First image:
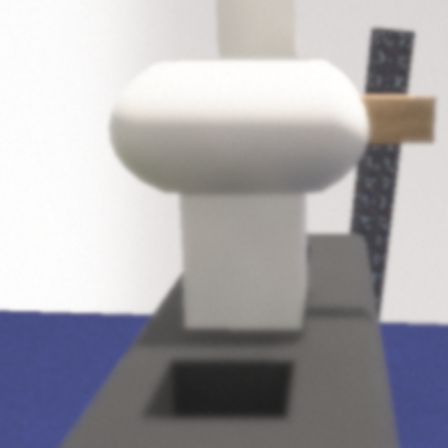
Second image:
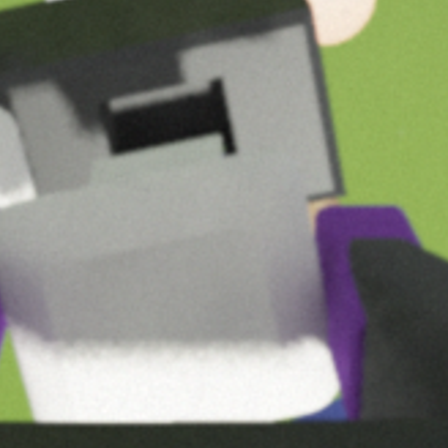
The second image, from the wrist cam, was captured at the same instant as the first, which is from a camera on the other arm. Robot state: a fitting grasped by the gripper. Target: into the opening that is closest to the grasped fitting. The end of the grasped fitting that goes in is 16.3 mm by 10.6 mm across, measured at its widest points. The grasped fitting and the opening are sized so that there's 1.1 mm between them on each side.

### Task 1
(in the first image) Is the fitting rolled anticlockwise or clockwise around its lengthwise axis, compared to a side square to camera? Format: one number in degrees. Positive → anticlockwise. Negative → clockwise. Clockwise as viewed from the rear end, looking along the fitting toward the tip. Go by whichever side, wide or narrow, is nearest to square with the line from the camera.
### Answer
-3.9
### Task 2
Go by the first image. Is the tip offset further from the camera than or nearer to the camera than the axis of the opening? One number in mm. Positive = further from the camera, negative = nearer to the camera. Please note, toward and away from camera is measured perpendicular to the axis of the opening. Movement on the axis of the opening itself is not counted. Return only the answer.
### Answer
-0.5
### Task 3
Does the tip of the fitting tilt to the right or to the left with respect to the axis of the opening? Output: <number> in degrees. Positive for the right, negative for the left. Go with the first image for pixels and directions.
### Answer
0.0
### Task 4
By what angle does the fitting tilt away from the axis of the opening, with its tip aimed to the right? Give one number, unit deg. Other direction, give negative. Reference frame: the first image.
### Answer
0.0
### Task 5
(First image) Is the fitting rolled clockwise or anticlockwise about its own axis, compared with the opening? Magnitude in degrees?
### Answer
0.0°
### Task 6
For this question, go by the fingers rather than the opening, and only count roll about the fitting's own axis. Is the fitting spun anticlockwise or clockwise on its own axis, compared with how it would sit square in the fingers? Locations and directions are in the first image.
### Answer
Anticlockwise
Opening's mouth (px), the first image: (267, 256)
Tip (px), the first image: (260, 57)
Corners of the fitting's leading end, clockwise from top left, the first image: (220, 58), (230, 57), (297, 57), (293, 57)
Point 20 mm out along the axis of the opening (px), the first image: (265, 118)
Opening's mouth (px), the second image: (169, 132)
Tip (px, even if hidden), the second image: (165, 185)
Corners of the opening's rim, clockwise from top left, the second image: (97, 103), (222, 76), (239, 160), (117, 186)
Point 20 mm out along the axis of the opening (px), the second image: (170, 170)
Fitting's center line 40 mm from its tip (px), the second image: (166, 301)
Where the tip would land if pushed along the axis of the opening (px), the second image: (164, 129)
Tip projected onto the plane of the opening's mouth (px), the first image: (264, 256)
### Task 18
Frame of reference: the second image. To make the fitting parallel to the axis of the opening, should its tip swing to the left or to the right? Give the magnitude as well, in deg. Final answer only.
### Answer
0.0°
